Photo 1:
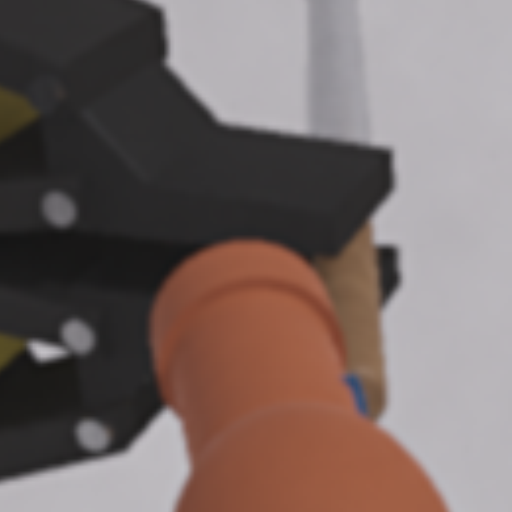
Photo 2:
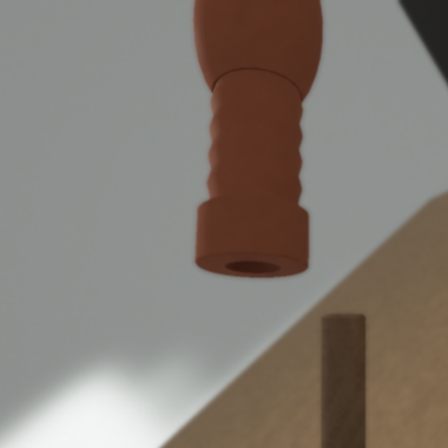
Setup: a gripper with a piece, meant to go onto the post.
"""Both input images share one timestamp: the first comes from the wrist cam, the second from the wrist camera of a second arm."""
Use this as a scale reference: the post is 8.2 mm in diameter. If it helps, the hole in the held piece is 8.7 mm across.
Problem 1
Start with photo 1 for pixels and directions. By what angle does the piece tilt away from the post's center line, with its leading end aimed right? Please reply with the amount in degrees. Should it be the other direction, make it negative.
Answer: -10
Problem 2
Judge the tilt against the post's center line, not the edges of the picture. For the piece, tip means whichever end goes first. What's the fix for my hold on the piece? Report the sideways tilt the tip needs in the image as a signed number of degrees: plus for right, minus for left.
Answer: 10°
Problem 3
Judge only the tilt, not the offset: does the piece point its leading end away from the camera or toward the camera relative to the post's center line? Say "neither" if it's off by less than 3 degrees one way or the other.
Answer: neither
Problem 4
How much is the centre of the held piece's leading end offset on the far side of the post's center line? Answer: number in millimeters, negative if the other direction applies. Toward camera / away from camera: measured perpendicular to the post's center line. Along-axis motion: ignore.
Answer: -13.3
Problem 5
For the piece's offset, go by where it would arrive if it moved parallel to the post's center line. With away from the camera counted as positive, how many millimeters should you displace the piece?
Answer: 13.3 mm
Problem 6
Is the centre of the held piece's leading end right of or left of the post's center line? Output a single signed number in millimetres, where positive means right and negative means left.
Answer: -11.3
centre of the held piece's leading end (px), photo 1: [241, 322]
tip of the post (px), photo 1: [350, 401]
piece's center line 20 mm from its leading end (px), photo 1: [271, 425]
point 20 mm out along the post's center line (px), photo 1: [355, 509]
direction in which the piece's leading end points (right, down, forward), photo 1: [-0.24, -0.35, 0.91]
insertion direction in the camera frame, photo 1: [-0.07, -0.37, 0.93]
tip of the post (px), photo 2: [343, 313]
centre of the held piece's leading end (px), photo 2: [253, 267]
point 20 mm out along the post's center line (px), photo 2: [343, 201]
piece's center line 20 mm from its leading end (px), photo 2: [256, 148]
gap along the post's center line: 7.7 mm
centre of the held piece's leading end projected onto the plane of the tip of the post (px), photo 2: [253, 316]
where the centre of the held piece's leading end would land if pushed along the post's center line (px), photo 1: [244, 288]
